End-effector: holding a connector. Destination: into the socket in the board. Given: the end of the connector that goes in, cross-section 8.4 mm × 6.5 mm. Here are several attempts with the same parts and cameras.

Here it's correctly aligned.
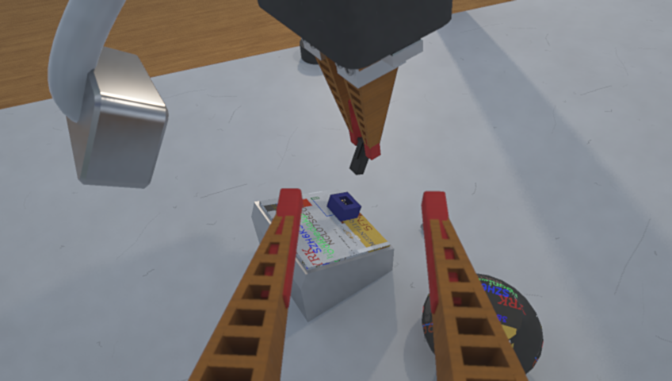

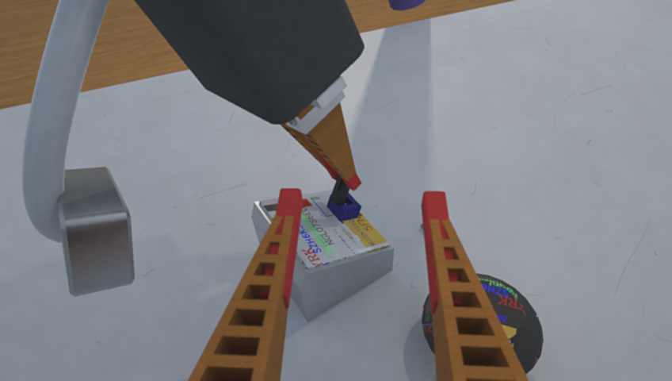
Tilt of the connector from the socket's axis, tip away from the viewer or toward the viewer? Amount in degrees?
2 degrees toward

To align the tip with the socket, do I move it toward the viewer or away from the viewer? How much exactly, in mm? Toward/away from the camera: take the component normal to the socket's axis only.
6 mm away
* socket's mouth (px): x=346, y=200
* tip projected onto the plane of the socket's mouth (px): x=336, y=202
